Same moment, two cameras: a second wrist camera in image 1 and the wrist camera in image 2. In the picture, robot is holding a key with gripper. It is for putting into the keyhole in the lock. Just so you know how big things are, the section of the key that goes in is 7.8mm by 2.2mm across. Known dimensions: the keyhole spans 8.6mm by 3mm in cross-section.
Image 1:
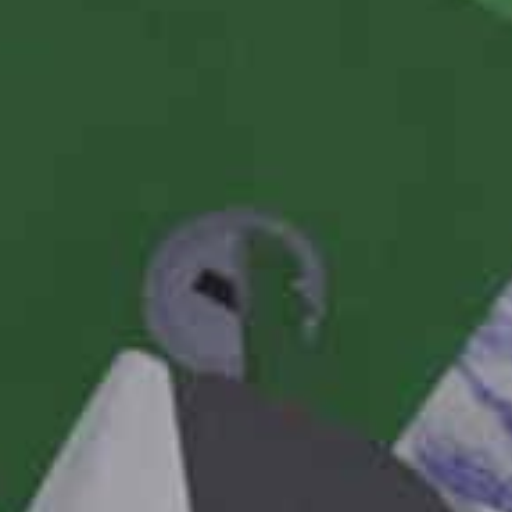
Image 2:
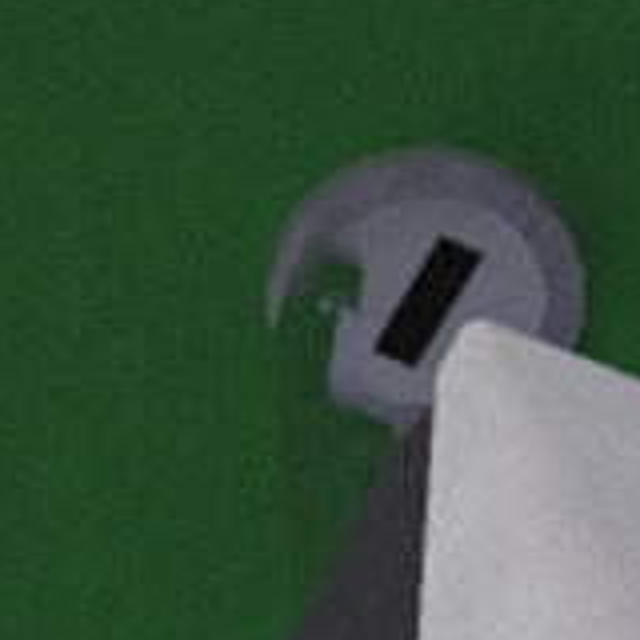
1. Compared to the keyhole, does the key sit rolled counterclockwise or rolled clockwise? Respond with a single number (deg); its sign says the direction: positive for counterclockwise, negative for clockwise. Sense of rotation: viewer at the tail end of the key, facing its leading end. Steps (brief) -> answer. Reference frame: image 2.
Across its leading end, its midline runs from (299, 253) to (333, 266)
Matched to the keyhole, that would run from (299, 252) to (333, 267)
So it's rolled about 2° counterclockwise
Answer: 2

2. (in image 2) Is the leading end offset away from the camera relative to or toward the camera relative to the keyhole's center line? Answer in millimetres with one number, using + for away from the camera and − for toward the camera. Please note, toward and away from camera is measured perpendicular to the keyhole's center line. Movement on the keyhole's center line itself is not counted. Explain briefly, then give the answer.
Image 2: leading end at (316, 259), keyhole at (427, 302)
Image 1: leading end at (268, 240), keyhole at (233, 296)
Let g be the gap along the axis, d the offset away from image 2's camera, and s the offset to the right in image 2
s ≈ -6.2 mm
In image 2 it looks -3.1 mm out along the axis: 0.51 g + 0.86 d + 0.03 s = -3.1
In image 1 it looks 3.5 mm across the axis (right is positive): -1.0 d = 3.5
Solving: g = 0.2 mm, d = -3.5 mm
Answer: -3.5

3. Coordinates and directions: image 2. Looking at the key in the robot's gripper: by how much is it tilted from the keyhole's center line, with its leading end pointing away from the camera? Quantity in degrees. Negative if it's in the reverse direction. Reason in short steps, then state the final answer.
If it were straight, the key would be seen about 30° from end-on
It's seen about 27° from end-on
Its tail end leans 30 - 27 = 3° toward the camera, so its leading end points away from the camera
Answer: 3

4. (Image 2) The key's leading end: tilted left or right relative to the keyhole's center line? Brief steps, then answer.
Leading end at (316, 259)
30 mm back along its center line: (351, 551)
If it were straight, that would be at (326, 578)
The difference has a component of 26.9 px right
At about 21.3 px/mm, that's 26.9 / 21.3 = 1.3 mm
Its tail end leans asin(1.3 / 30) = 2° that way, so its leading end points left
Answer: left
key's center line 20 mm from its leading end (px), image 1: (284, 343)
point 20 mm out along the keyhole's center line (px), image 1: (234, 397)
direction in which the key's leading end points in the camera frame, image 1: [-0.13, -0.32, 0.94]
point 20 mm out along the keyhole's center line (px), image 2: (447, 503)
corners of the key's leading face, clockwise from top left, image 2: (308, 236), (342, 249), (324, 283), (290, 269)
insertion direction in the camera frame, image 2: [-0.09, -0.36, 0.93]
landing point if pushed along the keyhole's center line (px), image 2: (316, 257)
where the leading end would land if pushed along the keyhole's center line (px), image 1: (268, 239)

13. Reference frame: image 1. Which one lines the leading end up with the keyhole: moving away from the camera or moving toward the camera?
away

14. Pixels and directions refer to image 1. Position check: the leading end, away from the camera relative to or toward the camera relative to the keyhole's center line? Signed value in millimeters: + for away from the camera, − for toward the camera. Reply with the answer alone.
-6.1
